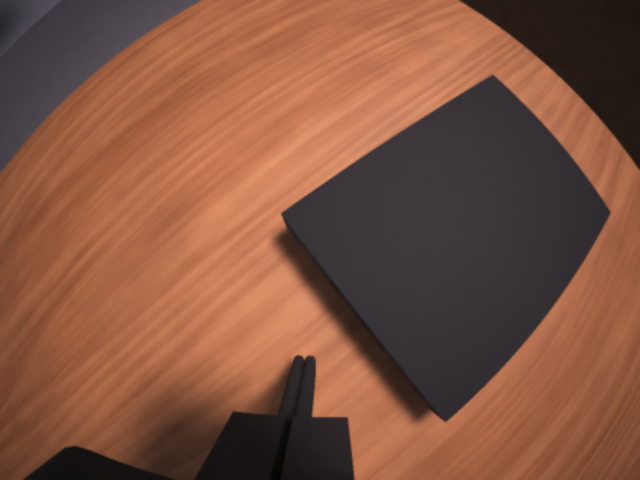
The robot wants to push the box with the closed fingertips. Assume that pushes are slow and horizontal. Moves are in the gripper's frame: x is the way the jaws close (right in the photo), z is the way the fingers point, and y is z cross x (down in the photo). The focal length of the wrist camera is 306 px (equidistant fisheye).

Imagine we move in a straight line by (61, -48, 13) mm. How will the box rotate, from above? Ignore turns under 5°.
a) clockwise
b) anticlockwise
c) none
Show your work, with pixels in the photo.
The push goes from (304, 368) to (428, 265).
In the photo, it goes mostly right.
The center of mass is at (482, 216). Projected to the push's height, it's at (478, 219).
The push's line passes through the center of mass.
Pushing right, through the center of mass, slides it with almost no turn.
Answer: c
